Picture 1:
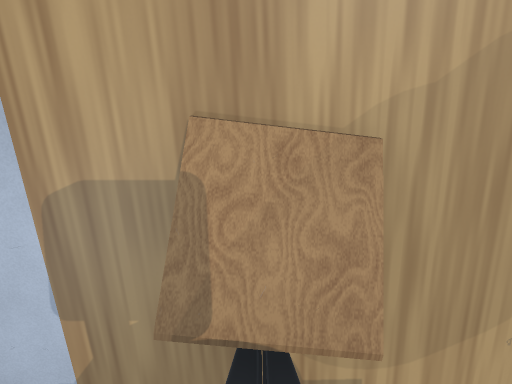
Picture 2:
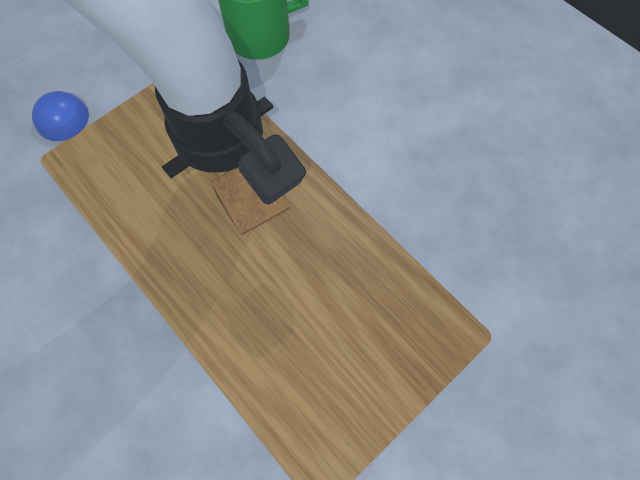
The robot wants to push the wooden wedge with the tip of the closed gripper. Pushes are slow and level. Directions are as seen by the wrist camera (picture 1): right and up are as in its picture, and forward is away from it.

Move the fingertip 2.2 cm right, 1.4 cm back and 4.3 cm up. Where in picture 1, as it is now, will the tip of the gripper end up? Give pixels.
(339, 222)

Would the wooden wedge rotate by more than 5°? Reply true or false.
true

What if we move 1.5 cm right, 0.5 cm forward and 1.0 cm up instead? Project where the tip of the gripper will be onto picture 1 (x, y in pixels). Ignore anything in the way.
(304, 312)
